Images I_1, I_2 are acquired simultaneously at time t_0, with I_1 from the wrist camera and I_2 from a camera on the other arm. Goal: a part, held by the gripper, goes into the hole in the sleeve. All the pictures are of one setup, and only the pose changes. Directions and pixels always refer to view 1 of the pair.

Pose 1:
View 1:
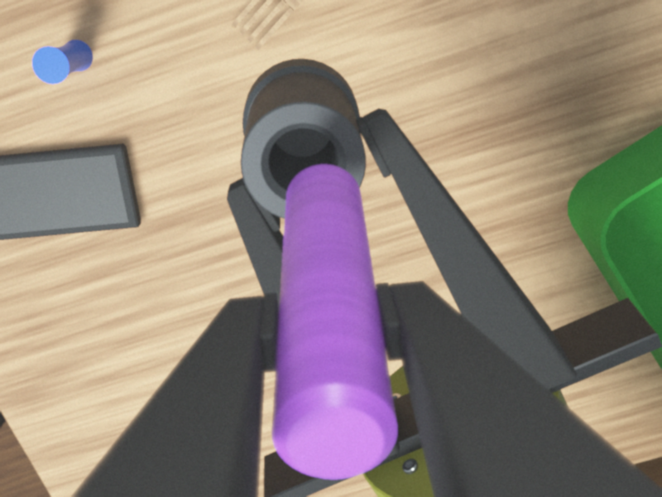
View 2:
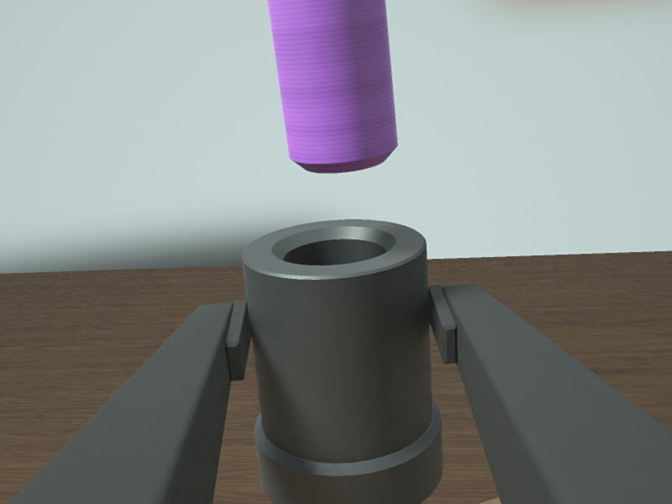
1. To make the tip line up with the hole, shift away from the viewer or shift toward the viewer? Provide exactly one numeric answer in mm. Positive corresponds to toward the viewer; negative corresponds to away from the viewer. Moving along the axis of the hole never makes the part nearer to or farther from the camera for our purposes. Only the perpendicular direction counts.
2.7
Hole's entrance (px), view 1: (303, 164)
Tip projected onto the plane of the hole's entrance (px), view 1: (321, 173)
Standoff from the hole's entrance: 14.5 mm

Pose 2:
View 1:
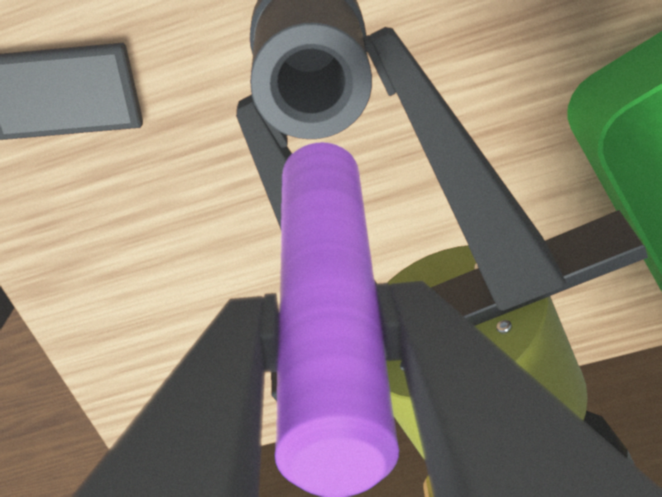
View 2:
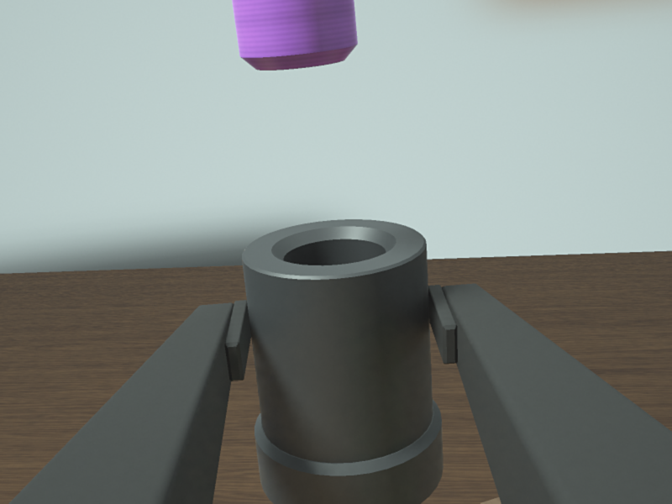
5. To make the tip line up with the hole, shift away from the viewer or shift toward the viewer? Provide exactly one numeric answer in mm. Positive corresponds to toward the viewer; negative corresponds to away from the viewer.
8.2
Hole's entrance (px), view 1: (311, 84)
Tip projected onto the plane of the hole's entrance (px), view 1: (316, 114)
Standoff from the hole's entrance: 30.0 mm

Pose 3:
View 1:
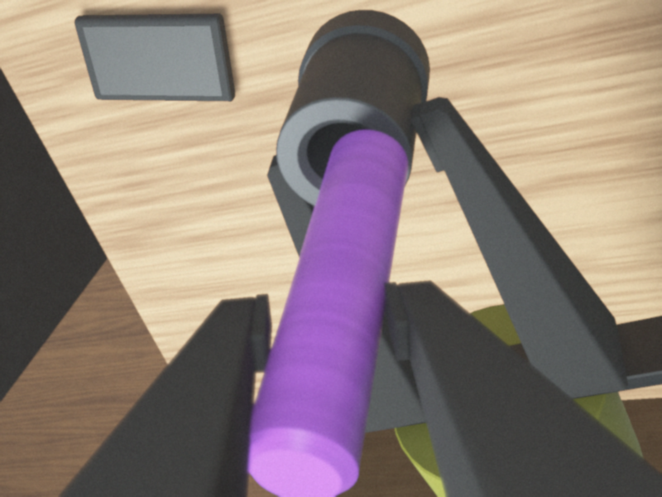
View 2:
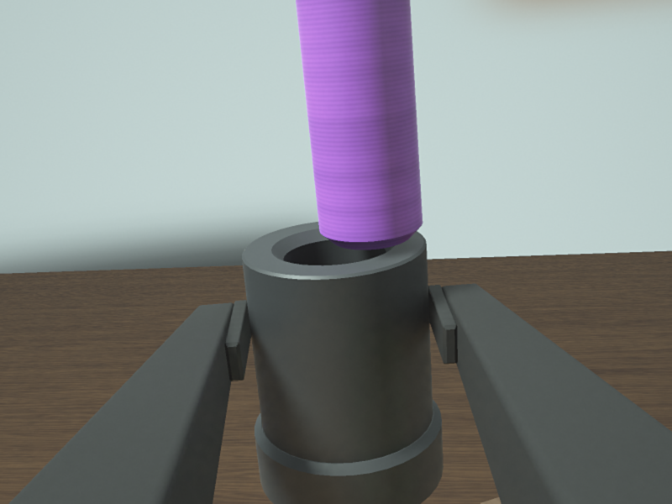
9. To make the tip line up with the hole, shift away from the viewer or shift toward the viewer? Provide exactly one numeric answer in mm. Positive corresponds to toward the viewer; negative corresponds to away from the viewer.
-3.0
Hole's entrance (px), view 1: (343, 160)
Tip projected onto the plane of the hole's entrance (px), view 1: (370, 155)
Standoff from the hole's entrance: 1.1 mm

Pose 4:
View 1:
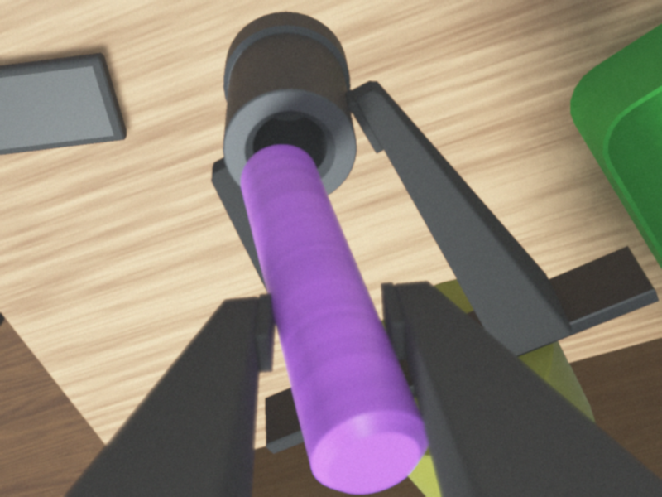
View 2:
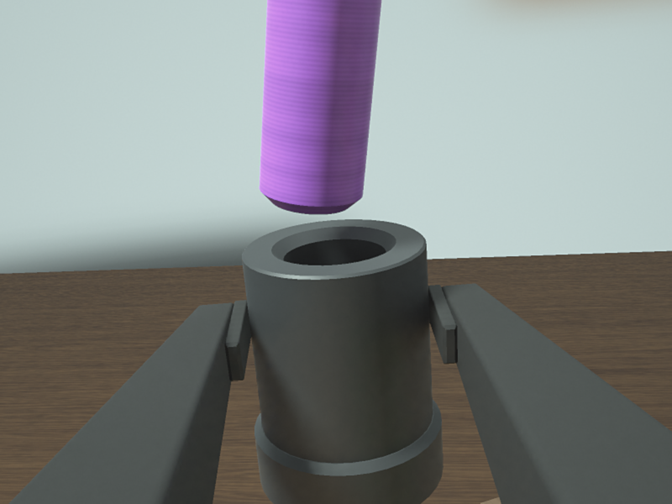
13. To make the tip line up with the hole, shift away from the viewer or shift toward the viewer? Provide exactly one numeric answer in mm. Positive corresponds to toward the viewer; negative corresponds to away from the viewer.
1.3
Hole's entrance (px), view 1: (290, 151)
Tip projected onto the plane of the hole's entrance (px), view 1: (277, 157)
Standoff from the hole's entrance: 7.5 mm

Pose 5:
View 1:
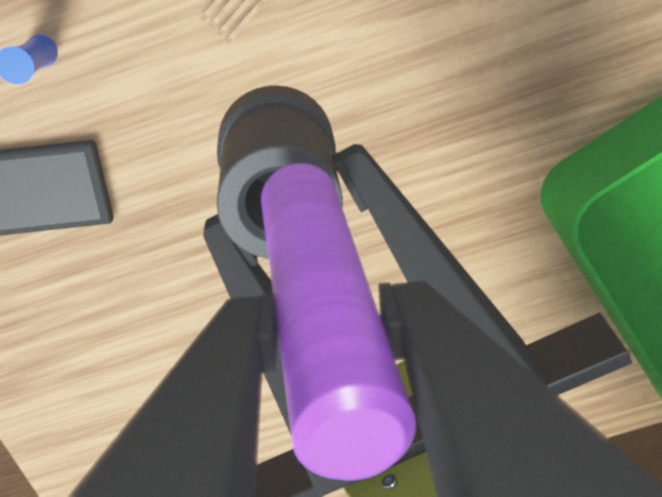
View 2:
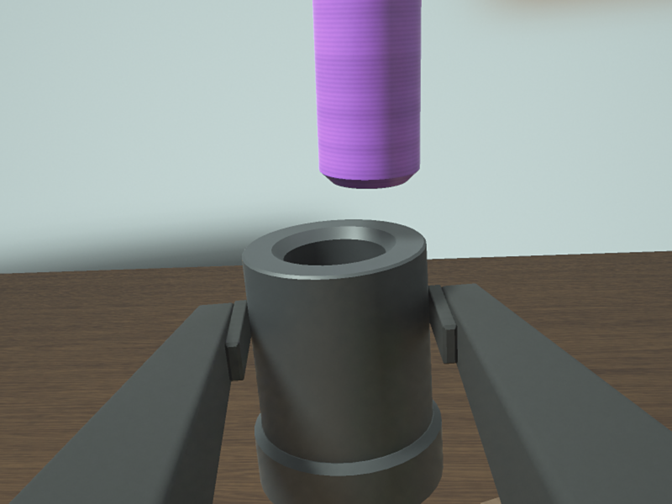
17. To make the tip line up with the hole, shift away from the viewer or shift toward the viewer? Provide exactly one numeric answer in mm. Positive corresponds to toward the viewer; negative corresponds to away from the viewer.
-7.1
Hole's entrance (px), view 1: (280, 206)
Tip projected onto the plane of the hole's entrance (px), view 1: (296, 177)
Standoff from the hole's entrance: 9.5 mm
